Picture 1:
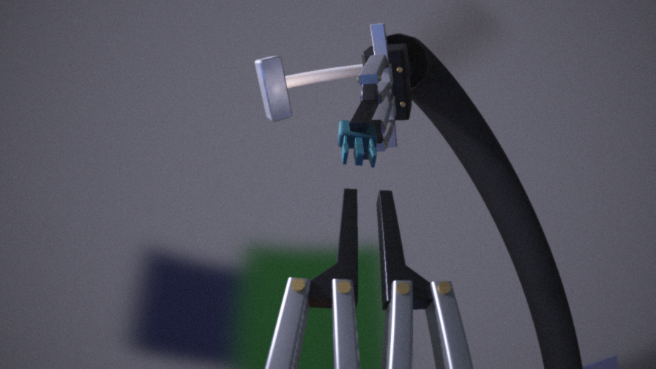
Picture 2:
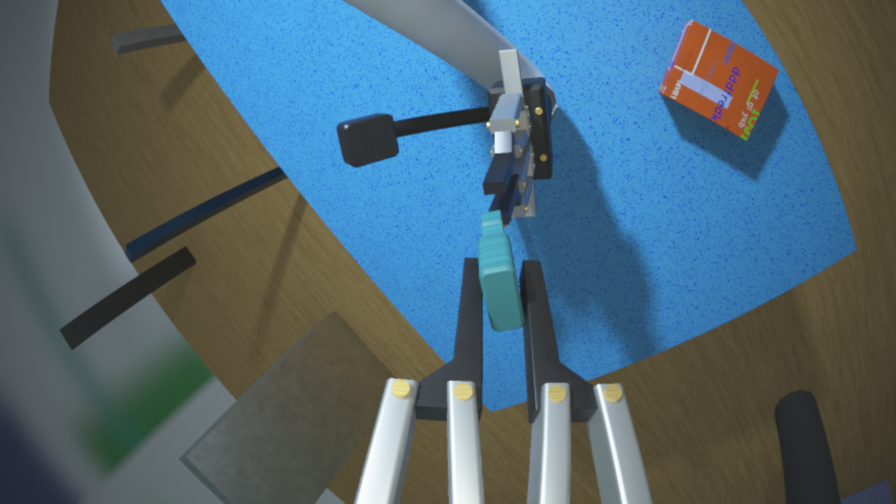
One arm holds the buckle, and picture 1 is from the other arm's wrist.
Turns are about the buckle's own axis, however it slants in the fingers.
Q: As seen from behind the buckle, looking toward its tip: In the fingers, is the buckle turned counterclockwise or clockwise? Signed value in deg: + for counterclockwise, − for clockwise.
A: 15
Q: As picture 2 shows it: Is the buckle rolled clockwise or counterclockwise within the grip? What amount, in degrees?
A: Counterclockwise, 15 deg
